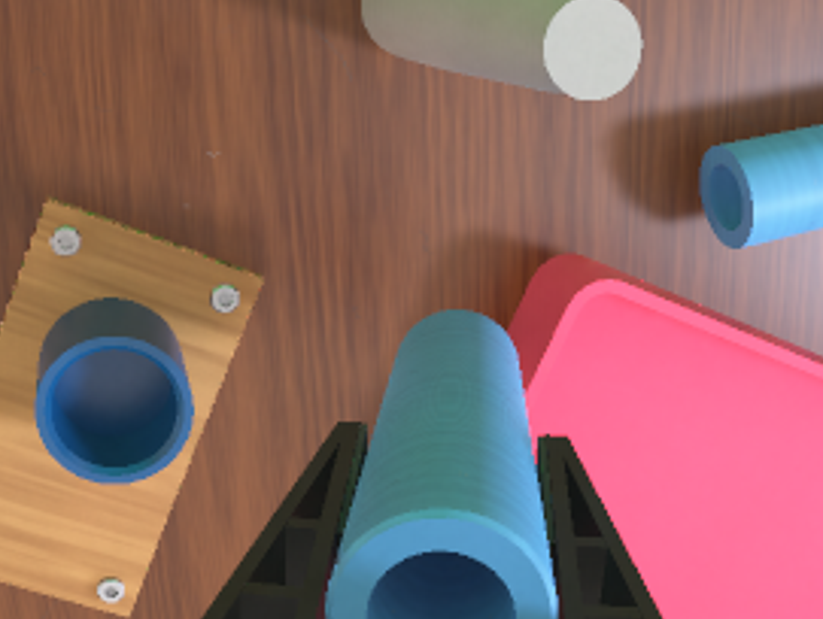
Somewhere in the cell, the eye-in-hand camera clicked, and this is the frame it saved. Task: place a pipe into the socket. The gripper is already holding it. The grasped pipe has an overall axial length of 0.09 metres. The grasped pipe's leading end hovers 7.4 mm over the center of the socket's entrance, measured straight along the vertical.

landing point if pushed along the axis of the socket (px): (443, 354)
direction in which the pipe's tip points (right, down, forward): [-0.01, -0.16, 0.99]
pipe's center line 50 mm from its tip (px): (450, 470)

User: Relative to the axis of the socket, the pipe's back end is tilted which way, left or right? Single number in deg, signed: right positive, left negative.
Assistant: -14.6

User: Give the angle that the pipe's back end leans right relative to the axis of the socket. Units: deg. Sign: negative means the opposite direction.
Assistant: -14.6

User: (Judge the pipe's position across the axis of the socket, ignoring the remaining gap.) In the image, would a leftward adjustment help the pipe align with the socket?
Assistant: Yes

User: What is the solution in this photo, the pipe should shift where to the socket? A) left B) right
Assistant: A
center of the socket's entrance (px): (114, 412)
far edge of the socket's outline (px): (141, 464)
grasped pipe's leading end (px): (457, 370)
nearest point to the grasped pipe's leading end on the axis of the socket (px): (116, 431)
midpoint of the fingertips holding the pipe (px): (450, 469)

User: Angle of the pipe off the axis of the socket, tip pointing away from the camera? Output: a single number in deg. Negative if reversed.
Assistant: 14.5

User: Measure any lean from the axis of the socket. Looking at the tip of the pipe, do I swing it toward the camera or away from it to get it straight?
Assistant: Toward
